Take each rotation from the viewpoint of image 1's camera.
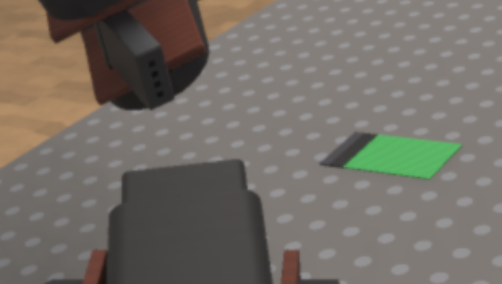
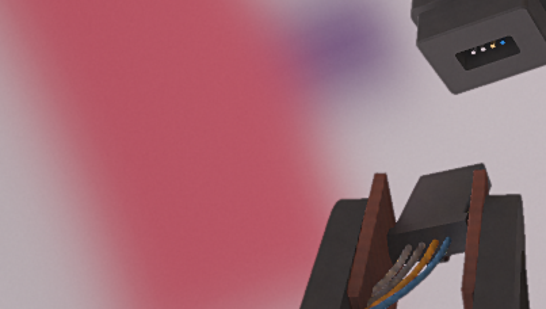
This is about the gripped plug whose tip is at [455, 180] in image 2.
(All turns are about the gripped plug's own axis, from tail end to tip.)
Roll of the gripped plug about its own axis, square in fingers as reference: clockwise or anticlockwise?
clockwise
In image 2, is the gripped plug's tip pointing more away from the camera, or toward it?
away
